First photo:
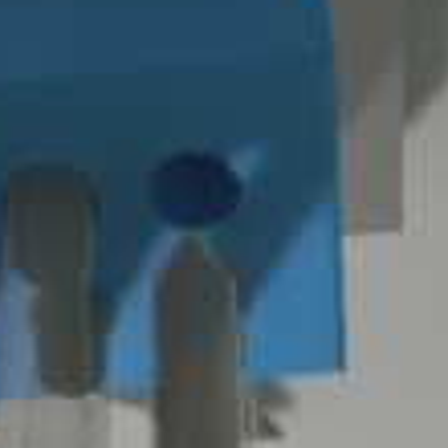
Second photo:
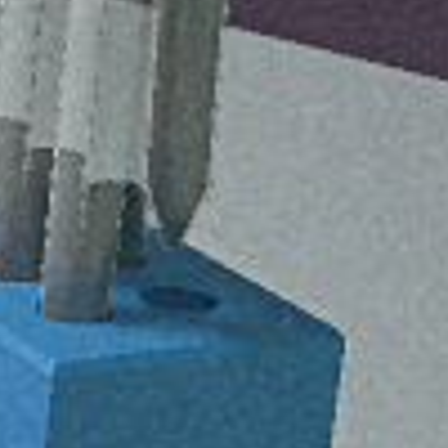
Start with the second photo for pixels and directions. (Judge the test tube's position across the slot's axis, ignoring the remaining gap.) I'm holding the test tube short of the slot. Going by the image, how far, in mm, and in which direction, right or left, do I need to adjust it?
1.5 mm, right
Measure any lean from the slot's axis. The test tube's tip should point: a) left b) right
a
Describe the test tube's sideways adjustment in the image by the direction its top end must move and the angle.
Right, 2°
